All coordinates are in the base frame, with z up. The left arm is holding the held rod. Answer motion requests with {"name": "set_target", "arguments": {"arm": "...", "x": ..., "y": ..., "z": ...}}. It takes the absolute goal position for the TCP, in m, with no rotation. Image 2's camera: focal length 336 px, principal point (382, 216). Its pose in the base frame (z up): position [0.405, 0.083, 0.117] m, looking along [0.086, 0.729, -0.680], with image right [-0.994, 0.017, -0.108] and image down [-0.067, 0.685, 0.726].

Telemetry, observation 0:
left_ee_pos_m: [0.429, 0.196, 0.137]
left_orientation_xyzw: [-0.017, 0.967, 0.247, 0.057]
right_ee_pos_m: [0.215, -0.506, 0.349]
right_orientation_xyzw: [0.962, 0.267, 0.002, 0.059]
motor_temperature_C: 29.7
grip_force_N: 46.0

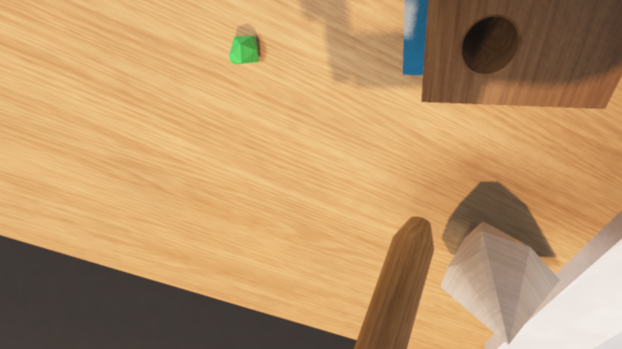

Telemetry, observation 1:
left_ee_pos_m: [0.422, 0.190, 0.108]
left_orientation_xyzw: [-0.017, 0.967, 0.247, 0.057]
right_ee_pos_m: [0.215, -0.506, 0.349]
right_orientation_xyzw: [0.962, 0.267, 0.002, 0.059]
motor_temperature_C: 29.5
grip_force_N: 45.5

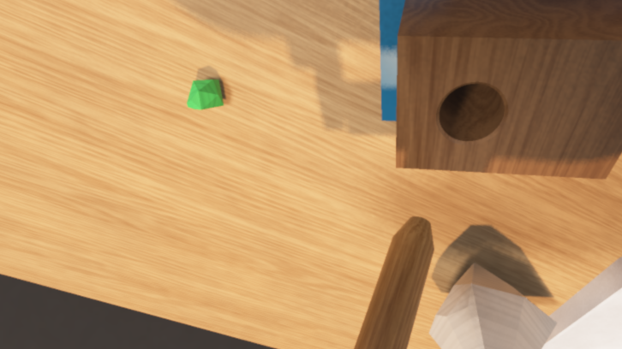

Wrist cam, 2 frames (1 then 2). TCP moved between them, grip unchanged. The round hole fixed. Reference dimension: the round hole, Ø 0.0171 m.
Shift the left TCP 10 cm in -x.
{"name": "set_target", "arguments": {"arm": "left", "x": 0.322, "y": 0.190, "z": 0.108}}
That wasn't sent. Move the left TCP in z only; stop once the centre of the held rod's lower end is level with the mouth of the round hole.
{"name": "set_target", "arguments": {"arm": "left", "x": 0.422, "y": 0.190, "z": 0.104}}
